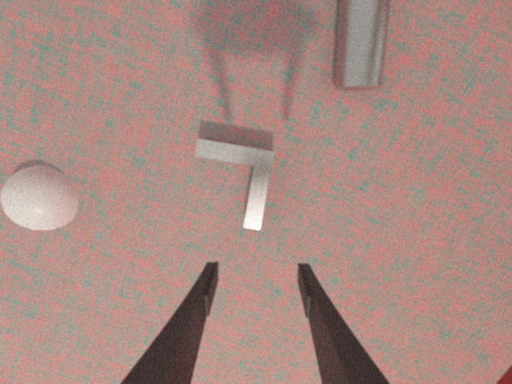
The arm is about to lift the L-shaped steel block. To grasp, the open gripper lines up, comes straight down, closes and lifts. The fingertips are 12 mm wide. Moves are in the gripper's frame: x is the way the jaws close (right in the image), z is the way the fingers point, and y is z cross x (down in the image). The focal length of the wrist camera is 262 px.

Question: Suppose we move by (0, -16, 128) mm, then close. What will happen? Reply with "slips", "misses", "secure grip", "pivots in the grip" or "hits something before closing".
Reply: secure grip

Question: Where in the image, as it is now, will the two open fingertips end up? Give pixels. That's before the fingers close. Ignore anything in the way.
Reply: (237, 188) and (280, 188)

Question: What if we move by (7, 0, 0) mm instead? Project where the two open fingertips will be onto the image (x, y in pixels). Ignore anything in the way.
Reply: (231, 270) and (310, 271)

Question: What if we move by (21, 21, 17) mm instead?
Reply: (256, 286) and (325, 287)

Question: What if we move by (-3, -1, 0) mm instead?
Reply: (213, 269) and (292, 270)

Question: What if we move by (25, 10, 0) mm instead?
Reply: (263, 286) and (341, 288)
